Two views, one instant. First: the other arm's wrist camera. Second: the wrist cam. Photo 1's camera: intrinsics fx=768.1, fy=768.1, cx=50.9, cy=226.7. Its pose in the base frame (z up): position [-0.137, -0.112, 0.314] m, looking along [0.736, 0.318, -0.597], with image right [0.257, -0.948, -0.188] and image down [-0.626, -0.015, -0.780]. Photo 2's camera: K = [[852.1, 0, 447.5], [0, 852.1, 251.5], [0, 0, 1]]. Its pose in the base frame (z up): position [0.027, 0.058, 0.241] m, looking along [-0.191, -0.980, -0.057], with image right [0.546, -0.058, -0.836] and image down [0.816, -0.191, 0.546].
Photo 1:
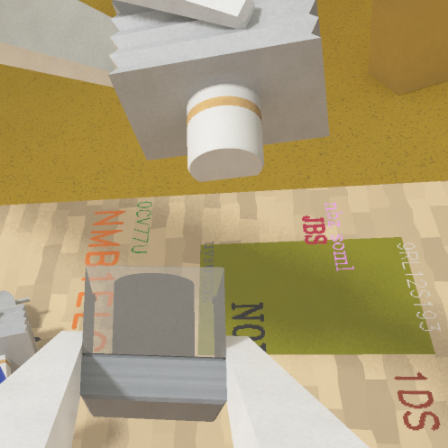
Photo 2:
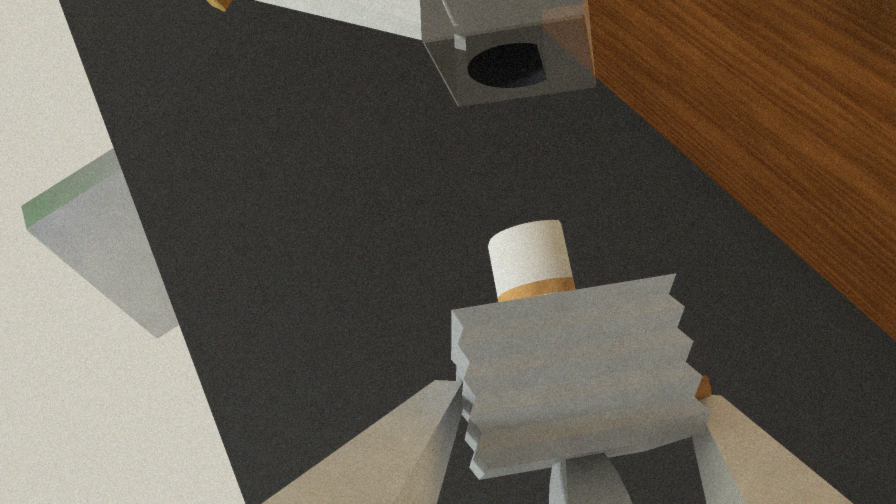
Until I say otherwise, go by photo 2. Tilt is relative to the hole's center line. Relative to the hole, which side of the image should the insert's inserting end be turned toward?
Right

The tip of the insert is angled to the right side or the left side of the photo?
It is angled to the left side.

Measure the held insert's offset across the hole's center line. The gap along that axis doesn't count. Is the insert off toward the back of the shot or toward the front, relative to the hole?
Toward the back

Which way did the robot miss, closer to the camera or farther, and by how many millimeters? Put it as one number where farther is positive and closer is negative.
+15 mm

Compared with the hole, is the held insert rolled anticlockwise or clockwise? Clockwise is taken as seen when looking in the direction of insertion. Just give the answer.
Clockwise

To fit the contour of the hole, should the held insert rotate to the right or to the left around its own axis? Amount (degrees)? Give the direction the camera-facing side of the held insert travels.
Left, 13.7°

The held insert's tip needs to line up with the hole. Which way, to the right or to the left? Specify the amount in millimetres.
Left, 1 mm

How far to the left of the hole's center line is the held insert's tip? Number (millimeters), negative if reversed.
-1

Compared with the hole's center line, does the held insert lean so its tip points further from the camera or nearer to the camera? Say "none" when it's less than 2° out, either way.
none

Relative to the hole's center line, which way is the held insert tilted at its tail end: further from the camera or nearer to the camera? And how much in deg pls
Nearer, 0.9°
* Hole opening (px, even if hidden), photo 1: (153, 285)
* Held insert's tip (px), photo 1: (225, 168)
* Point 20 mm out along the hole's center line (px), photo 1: (154, 196)
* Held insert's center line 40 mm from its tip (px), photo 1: (220, 27)
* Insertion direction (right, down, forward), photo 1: [-0.06, 0.93, -0.36]
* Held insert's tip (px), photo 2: (530, 235)
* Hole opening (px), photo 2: (514, 66)
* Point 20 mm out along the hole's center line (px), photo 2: (522, 174)
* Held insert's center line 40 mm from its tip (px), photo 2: (576, 457)
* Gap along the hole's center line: 26 mm
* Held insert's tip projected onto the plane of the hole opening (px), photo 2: (521, 103)
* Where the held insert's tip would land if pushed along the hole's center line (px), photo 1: (228, 284)

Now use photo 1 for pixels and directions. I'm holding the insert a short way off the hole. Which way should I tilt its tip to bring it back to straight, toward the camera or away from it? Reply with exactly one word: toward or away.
away

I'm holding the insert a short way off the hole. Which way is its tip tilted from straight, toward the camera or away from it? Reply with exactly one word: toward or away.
toward

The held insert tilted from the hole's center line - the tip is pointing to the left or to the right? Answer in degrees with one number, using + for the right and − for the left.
0.4
